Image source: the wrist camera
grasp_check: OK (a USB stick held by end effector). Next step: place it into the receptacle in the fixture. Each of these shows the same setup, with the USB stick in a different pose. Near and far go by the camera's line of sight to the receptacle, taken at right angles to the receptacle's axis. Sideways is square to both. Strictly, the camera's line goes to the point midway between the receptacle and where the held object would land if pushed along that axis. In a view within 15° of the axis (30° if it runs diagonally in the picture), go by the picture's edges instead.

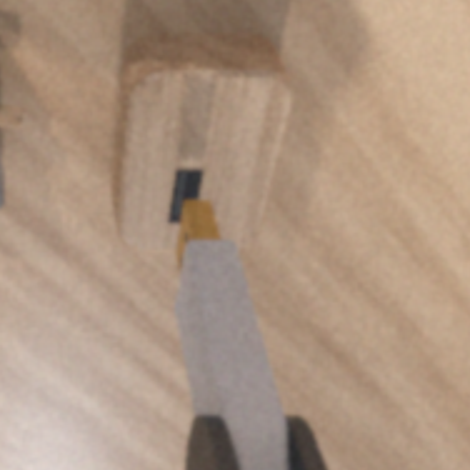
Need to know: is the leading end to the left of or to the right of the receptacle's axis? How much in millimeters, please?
0.0 mm
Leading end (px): [192, 227]
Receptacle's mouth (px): [185, 196]
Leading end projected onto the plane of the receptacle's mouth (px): [185, 196]
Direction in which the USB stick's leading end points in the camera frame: [0.00, -0.68, 0.73]

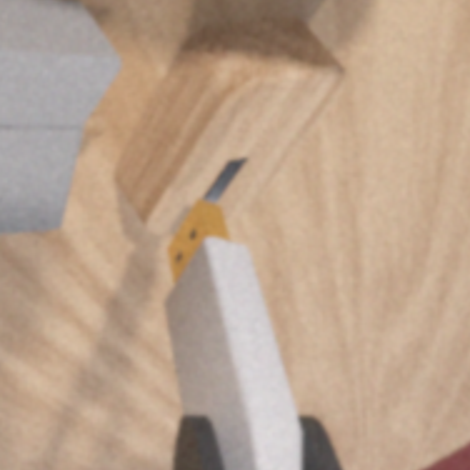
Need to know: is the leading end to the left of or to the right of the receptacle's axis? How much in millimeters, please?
8.2 mm left
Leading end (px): [193, 227]
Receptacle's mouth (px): [221, 183]
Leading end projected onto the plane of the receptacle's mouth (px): [176, 203]
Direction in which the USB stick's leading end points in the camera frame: [0.00, -0.68, 0.73]
